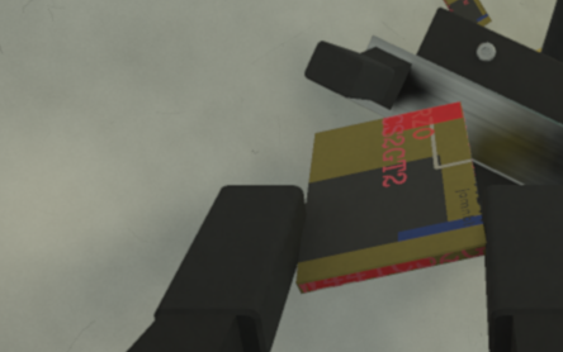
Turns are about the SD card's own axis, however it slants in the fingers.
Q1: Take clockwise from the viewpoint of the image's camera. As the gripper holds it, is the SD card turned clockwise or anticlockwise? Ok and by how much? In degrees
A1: Anticlockwise, 11.0 degrees
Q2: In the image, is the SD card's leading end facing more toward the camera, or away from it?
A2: Away
